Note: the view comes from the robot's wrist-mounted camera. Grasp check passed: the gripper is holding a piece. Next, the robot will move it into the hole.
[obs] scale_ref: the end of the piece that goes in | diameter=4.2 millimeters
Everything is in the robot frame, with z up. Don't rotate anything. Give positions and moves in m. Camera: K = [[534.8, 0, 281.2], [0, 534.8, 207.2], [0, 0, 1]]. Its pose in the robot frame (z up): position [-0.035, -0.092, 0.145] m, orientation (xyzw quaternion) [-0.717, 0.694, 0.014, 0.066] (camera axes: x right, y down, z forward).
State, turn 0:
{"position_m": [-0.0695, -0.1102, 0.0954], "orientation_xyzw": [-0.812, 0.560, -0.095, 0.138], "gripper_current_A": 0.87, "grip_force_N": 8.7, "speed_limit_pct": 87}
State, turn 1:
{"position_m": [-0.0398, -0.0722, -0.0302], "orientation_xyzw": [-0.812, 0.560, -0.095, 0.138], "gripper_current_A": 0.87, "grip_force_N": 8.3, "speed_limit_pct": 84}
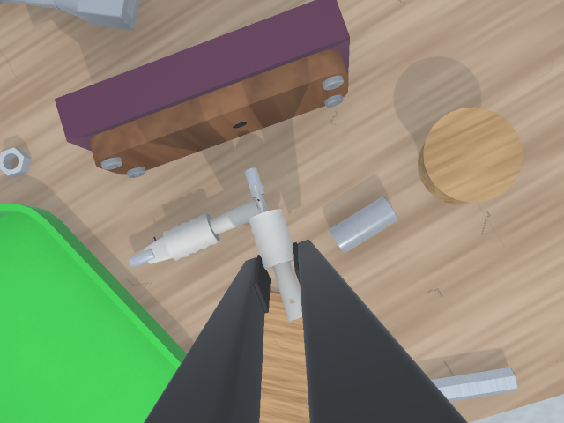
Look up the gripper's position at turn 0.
[-0.0695, -0.1102, 0.0954]
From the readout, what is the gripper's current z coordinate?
-0.0302 m
